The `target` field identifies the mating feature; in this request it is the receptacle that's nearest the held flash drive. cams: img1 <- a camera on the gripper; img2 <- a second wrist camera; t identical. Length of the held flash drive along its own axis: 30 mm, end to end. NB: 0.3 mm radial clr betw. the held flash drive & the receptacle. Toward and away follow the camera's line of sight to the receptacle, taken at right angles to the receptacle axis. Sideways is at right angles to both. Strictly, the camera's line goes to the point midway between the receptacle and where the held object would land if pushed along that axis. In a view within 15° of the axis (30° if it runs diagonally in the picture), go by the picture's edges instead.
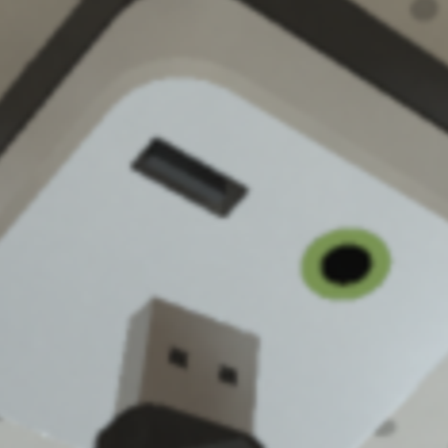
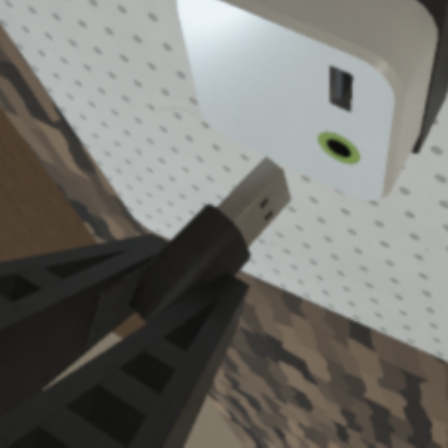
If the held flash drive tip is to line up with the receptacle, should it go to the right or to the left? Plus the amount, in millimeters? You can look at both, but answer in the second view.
1 mm right
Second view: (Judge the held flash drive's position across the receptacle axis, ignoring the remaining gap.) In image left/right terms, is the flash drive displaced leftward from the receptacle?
Yes
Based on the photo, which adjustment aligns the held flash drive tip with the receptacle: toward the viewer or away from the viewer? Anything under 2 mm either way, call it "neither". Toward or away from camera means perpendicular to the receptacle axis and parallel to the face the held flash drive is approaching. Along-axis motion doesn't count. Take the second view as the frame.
Toward
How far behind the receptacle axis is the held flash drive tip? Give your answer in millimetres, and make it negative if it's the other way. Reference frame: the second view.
3
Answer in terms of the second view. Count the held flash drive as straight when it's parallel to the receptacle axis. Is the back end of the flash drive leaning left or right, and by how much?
Left, 11°
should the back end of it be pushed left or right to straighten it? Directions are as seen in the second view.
right
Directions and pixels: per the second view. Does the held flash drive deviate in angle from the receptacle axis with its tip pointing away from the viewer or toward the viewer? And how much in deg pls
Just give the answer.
9° toward
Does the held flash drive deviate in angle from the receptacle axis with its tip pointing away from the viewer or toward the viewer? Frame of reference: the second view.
Toward
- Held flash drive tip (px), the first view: (195, 326)
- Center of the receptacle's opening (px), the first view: (190, 178)
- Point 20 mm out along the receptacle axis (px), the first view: (181, 299)
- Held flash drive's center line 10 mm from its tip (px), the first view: (185, 420)
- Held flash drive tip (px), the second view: (279, 177)
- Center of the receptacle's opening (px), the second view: (340, 89)
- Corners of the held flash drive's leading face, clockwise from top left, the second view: (266, 154), (284, 169), (292, 199), (275, 185)
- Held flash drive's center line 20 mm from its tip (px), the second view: (195, 267)
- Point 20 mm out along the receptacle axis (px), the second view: (288, 171)
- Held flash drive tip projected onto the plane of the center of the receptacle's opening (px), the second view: (333, 94)
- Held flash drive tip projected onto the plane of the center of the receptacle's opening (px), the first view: (203, 200)
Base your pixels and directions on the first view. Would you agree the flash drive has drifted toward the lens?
No
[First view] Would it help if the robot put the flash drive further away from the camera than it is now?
No
